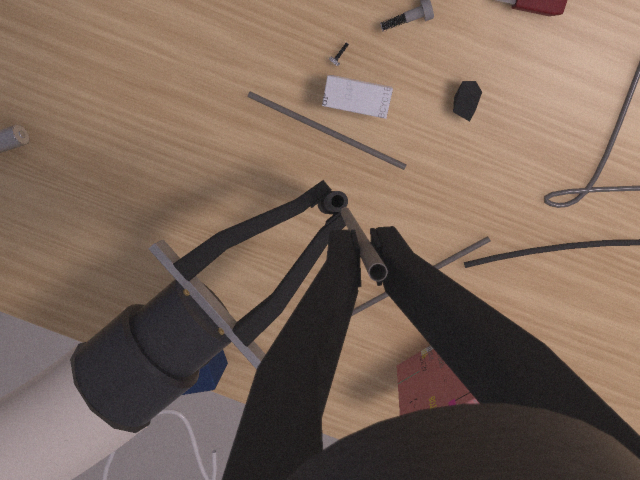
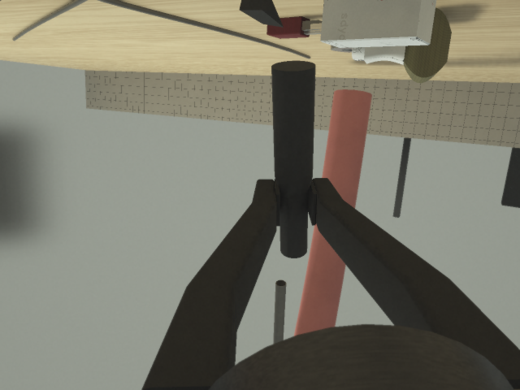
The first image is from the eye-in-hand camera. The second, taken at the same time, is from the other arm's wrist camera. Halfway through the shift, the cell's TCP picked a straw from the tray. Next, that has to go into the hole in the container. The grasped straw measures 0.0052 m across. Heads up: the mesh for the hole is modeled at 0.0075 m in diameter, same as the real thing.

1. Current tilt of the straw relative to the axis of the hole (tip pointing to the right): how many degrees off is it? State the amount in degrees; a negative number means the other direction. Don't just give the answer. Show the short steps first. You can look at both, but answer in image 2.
Tip at [280, 283]
30 mm back along its center line: [278, 331]
If it were straight, that would be at [282, 326]
The difference has a component of 3.2 px to the left
At about 1.95 px/mm, that's 3.2 / 1.95 = 1.6 mm
Its back end leans asin(1.6 / 30) = 3° that way, so its tip points to the right
Answer: 3
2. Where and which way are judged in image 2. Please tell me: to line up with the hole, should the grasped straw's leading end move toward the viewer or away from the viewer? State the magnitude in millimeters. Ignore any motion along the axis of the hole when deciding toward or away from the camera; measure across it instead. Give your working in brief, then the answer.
Tip at [280, 283], hole at [293, 249]
Gap along the axis ≈ 18.4 mm
Pushed straight in, it lands at [280, 253]
Its miss has a component of 3.3 px toward the viewer
Scale that way ≈ 1.38 px/mm
Offset = 3.3 / 1.38 = 2.4 mm
Answer: Away, 2.4 mm
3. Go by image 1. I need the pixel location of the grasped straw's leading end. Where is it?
[345, 211]
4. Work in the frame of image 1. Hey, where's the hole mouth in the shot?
[337, 201]
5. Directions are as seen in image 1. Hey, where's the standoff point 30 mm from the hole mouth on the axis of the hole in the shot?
[342, 200]
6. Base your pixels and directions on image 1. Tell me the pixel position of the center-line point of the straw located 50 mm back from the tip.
[352, 224]
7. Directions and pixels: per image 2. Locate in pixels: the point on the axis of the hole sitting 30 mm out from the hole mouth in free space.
[293, 297]
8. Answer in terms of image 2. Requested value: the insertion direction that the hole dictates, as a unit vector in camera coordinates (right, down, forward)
[-0.04, -0.86, -0.51]
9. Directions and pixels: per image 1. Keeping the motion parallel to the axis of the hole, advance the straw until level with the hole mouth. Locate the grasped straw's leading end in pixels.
[341, 211]
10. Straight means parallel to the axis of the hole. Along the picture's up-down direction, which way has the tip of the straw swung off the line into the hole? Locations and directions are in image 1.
Upward
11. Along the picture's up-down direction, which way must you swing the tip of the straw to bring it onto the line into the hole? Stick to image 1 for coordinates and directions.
Downward
